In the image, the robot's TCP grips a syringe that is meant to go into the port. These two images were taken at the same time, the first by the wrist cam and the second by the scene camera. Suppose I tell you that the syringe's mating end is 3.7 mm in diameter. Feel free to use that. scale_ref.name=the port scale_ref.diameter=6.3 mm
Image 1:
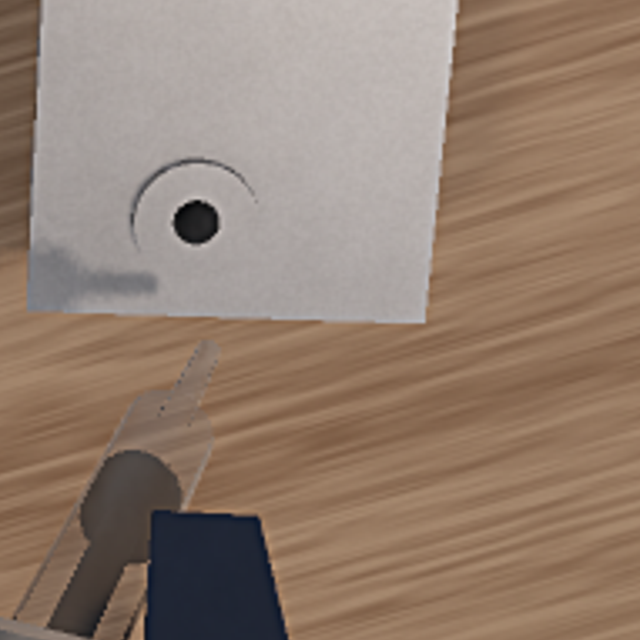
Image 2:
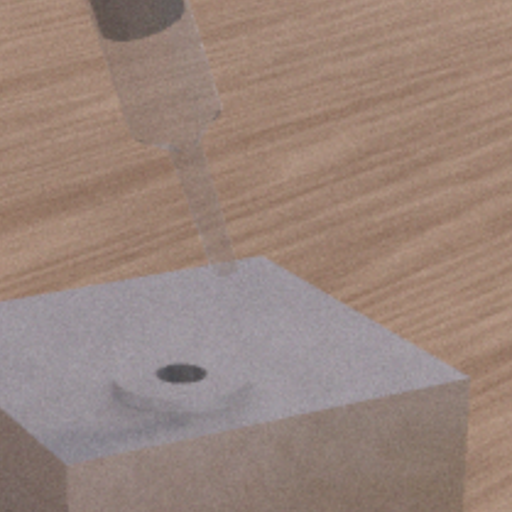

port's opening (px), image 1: [196, 222]
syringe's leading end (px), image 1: [209, 350]
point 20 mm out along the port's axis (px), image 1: [213, 289]
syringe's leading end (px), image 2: [225, 269]
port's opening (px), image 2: [181, 373]
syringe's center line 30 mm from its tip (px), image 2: [147, 32]
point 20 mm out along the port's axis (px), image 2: [180, 214]
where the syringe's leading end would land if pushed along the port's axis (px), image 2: [225, 400]
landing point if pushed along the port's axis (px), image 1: [195, 291]
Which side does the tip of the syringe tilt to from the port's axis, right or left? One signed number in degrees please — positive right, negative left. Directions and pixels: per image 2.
16.4
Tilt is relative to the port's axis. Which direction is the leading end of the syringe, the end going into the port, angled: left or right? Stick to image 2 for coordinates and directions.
right
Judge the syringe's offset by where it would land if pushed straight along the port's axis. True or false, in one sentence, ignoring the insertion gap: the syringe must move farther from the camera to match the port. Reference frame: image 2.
True, it must move farther from the camera.
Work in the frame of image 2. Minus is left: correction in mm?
-5 mm
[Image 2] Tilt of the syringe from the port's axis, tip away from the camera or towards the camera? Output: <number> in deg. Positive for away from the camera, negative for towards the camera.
10.9
